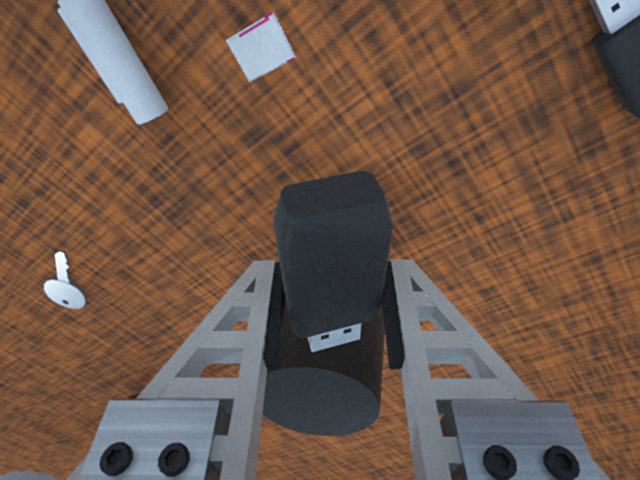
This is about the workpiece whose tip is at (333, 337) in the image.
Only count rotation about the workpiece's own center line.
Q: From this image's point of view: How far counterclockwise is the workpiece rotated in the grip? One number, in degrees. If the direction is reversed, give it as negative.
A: 16.5

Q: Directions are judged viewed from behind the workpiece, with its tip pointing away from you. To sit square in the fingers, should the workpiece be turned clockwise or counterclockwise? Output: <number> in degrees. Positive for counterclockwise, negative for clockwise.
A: -16.5

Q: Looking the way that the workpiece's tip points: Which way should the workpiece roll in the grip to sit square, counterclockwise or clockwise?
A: clockwise
